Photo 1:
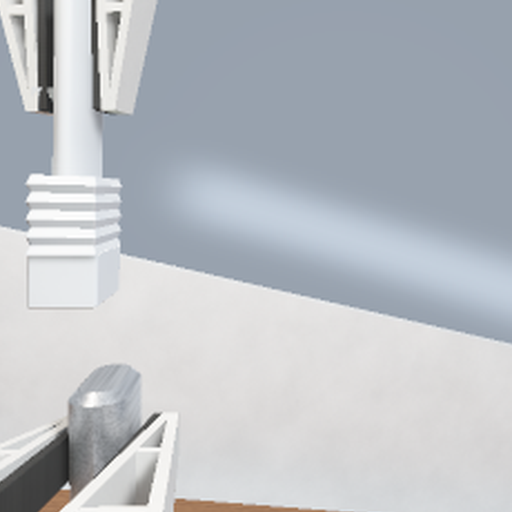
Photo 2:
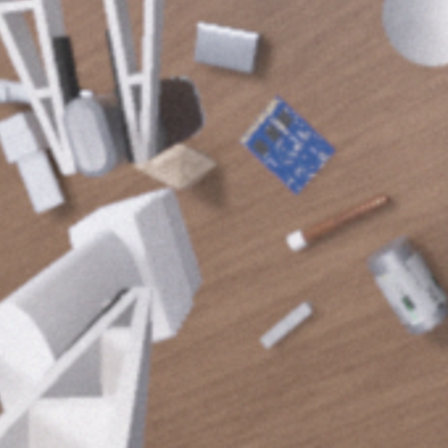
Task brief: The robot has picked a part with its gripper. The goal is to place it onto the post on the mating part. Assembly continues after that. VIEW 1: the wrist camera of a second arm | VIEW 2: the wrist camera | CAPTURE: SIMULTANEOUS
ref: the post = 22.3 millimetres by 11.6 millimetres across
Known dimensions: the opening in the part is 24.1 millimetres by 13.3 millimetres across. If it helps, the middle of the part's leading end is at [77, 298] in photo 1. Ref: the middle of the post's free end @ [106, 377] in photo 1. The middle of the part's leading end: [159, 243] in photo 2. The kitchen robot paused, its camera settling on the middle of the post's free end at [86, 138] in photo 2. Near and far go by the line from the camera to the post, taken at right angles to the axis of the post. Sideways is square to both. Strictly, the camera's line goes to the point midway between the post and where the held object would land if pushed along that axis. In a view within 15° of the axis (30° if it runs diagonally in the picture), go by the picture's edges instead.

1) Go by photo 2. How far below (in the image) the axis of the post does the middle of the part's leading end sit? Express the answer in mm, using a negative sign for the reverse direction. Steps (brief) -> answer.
Leading end at [159, 243], post at [86, 138]
Gap along the axis ≈ 11.0 mm
Pushed straight on, it lands at [169, 232]
Its miss has a component of 94.8 px down in the image
Scale that way ≈ 3.63 px/mm
Offset = 94.8 / 3.63 = 26.1 mm
=> +26.1
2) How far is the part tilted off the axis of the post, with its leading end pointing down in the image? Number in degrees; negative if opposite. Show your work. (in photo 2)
Leading end at [159, 243]
50 mm back along its center line: [87, 320]
If it were straight, that would be at [93, 315]
The difference has a component of 4.8 px down in the image
At about 5.31 px/mm, that's 4.8 / 5.31 = 0.9 mm
Its back end leans asin(0.9 / 50) = 1° that way, so its leading end points up in the image
=> -1
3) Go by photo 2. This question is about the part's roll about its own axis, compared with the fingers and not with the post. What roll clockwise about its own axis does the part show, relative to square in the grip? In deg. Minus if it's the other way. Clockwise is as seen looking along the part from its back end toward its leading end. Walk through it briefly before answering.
Across its leading end, its midline runs from [144, 195] to [175, 291]
Square in the fingers, that would run from [158, 193] to [161, 293]
So it's rolled about 16° counterclockwise
=> -16
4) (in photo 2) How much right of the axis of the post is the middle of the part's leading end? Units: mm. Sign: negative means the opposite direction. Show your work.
Leading end at [159, 243], post at [86, 138]
Gap along the axis ≈ 11.0 mm
Pushed straight on, it lands at [169, 232]
Its miss has a component of 82.6 px right
Scale that way ≈ 3.69 px/mm
Offset = 82.6 / 3.69 = 22.4 mm
=> +22.4
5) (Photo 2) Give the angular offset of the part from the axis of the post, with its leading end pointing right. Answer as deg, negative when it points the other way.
+1
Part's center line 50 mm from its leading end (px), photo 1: [79, 101]
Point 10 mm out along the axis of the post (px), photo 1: [105, 329]
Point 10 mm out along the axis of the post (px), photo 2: [72, 143]
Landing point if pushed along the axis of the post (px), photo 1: [78, 340]
